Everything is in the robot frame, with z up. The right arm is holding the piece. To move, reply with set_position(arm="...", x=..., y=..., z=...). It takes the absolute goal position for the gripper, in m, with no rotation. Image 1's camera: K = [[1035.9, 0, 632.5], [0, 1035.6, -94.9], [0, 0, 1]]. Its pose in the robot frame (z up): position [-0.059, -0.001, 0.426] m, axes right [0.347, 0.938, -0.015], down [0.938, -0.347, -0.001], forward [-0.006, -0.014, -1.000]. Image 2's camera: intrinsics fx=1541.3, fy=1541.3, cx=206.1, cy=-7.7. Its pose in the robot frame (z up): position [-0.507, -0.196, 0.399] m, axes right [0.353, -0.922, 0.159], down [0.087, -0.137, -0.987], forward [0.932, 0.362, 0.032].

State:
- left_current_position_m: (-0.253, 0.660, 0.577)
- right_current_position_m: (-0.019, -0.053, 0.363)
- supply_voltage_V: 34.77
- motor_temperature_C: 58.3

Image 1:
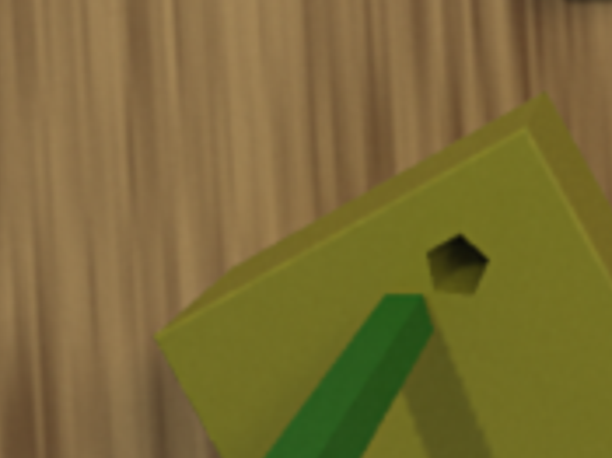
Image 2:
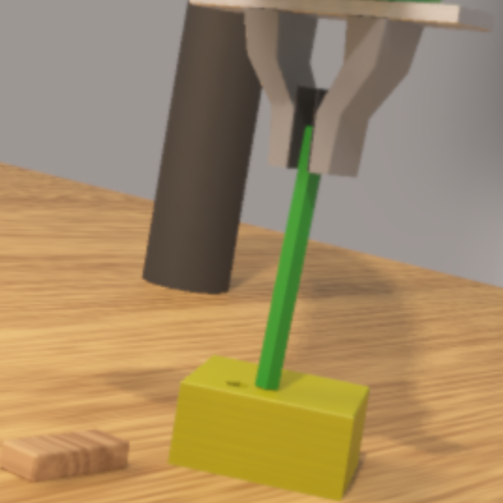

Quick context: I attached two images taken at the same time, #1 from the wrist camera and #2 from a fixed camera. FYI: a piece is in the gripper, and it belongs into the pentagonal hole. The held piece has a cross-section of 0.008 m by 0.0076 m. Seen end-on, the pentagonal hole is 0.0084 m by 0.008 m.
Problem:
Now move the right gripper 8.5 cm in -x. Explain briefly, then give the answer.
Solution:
Now at (-0.019, -0.053, 0.363)
Move by (-0.085, 0.000, 0.000)
x: -0.019 - 0.085 = -0.104
y: -0.053 + 0.000 = -0.053
z: 0.363 + 0.000 = 0.363
Answer: set_position(arm="right", x=-0.104, y=-0.053, z=0.363)
